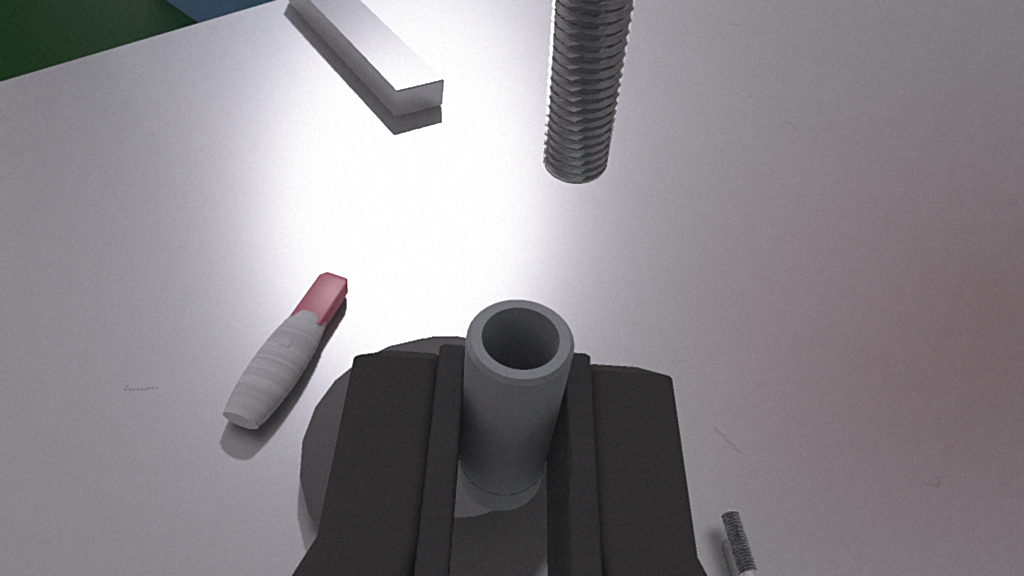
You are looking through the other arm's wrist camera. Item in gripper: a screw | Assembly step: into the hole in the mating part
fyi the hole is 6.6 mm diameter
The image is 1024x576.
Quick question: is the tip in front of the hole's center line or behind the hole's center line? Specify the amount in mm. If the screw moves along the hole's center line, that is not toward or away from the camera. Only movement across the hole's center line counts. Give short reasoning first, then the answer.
Tip at (575, 162), hole at (520, 337)
Gap along the axis ≈ 13.5 mm
Pushed straight in, it lands at (552, 281)
Its miss has a component of 60.3 px away from the viewer
Scale that way ≈ 8.67 px/mm
Offset = 60.3 / 8.67 = 7.0 mm
So: 7.0 mm behind

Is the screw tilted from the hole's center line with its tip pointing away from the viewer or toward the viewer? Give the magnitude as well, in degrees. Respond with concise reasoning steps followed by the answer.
If it were straight, the screw would be seen about 53° from end-on
It's seen about 46° from end-on
Its rear end leans 53 - 46 = 7° toward the viewer, so its tip points away from the viewer
So: 7° away

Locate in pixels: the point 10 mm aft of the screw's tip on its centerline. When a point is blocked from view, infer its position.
(588, 48)

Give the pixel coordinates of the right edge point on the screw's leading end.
(606, 166)

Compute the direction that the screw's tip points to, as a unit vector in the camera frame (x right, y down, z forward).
[0.00, 0.59, 0.81]

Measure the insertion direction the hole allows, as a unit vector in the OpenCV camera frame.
[-0.08, 0.67, 0.74]

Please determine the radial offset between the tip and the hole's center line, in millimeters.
7.2
